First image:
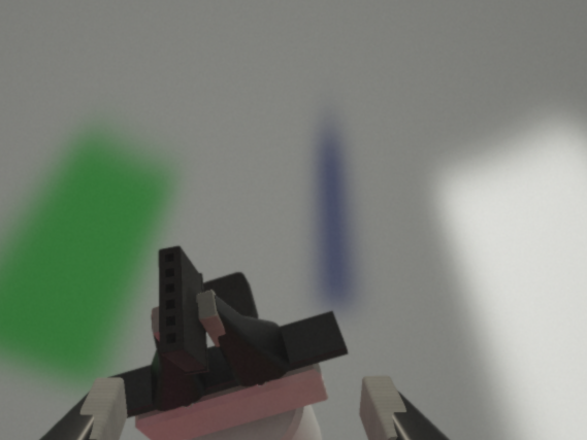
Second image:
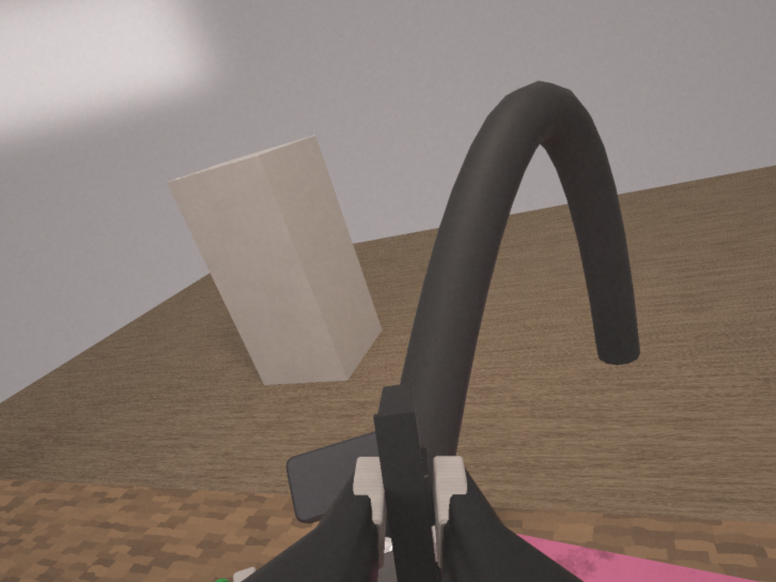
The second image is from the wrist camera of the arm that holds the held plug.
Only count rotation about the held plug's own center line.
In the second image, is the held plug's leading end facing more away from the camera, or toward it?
Away
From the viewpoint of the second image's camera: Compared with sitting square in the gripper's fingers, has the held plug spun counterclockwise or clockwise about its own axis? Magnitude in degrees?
7° counterclockwise
